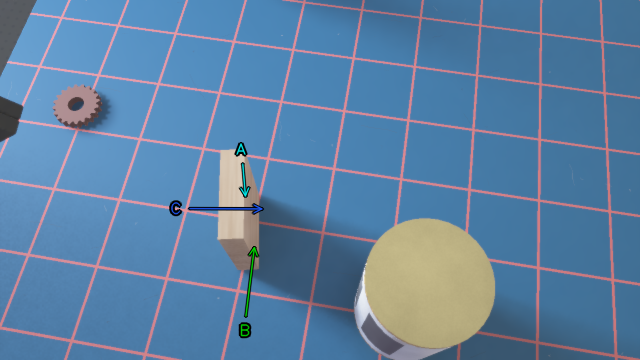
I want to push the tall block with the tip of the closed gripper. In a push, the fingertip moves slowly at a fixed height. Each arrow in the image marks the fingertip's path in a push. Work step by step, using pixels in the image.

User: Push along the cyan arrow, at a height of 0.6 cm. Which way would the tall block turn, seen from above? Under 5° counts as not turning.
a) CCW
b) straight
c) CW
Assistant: Center of mass: (241, 213)
Path: (242, 163) to (245, 195)
The line of the push goes through the center of mass.
That leaves almost no lever to turn it.
Answer: b
